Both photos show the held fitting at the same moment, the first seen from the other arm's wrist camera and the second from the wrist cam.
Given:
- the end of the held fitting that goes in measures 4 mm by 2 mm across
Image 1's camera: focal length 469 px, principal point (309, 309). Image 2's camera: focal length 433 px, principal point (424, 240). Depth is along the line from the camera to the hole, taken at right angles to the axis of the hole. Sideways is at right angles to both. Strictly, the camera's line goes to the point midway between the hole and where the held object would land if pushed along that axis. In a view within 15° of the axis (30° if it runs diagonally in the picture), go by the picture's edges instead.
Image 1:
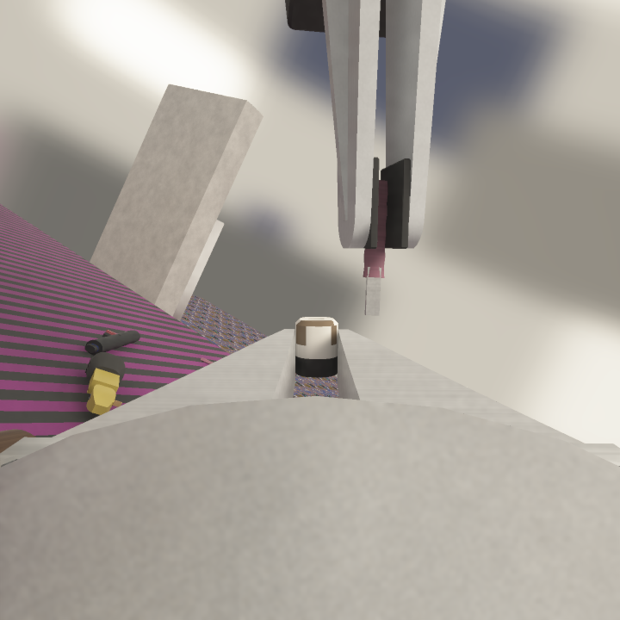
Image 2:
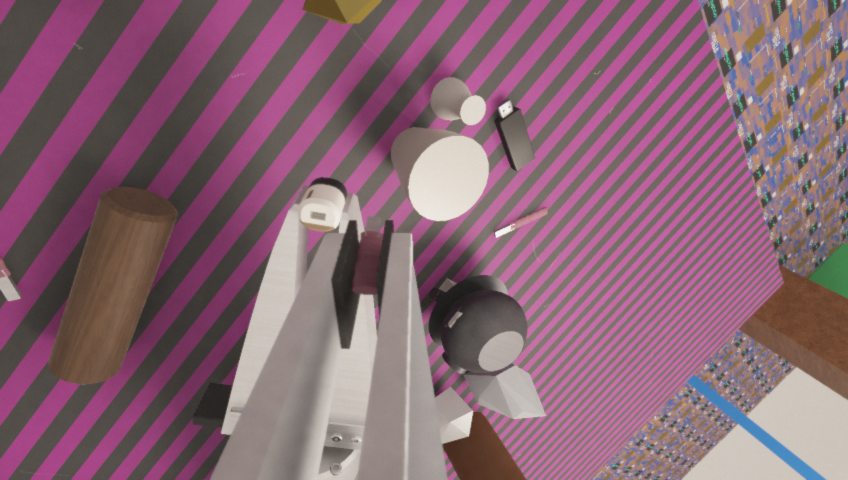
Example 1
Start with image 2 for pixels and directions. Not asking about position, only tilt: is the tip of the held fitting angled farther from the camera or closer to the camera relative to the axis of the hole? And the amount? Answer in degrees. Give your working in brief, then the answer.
If it were straight, the held fitting would be seen about 30° from end-on
It's seen about 22° from end-on
Its tail end leans 30 - 22 = 8° closer to the camera, so its tip points farther from the camera
So: farther, 8°
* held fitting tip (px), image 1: (371, 315)
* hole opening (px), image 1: (316, 318)
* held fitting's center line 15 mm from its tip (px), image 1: (374, 265)
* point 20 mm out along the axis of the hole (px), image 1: (316, 250)
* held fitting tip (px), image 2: (374, 219)
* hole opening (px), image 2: (317, 216)
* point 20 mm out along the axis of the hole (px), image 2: (301, 253)
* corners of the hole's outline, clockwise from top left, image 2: (310, 210), (325, 213), (325, 221), (309, 218)
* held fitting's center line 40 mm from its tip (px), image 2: (366, 290)
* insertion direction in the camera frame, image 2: [0.00, -0.53, 0.85]
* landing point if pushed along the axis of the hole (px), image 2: (374, 218)
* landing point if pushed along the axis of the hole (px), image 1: (371, 317)
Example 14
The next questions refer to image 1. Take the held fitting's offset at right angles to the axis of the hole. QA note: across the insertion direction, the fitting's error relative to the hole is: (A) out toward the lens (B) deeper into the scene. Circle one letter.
B
